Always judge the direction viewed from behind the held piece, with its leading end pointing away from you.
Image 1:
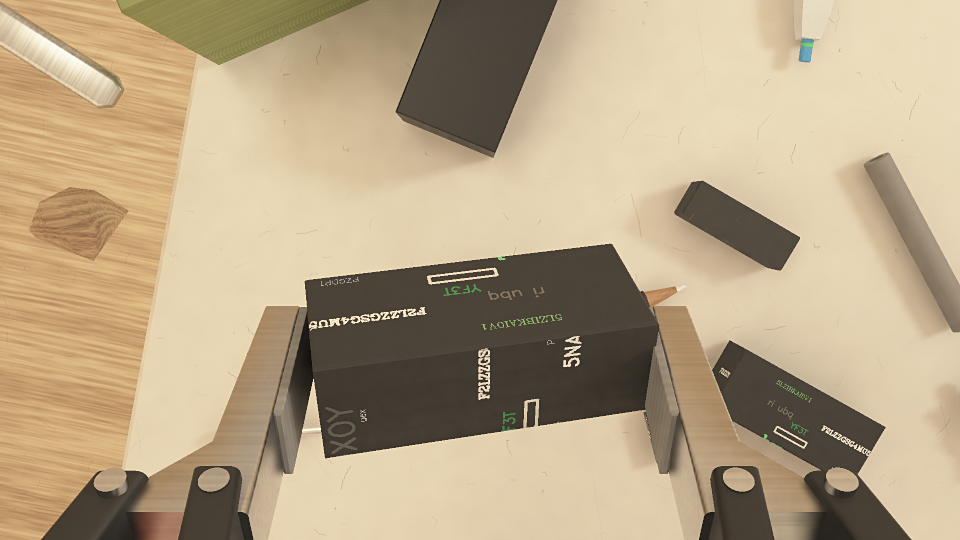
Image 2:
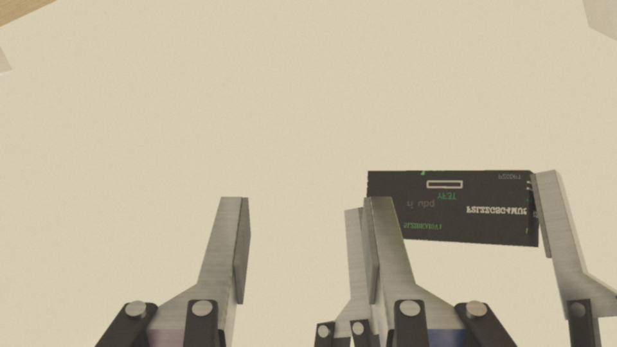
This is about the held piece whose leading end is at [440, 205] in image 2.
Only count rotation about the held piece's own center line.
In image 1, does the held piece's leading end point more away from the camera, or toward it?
Away

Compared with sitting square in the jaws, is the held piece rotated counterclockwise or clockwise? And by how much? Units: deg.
Counterclockwise, 12°
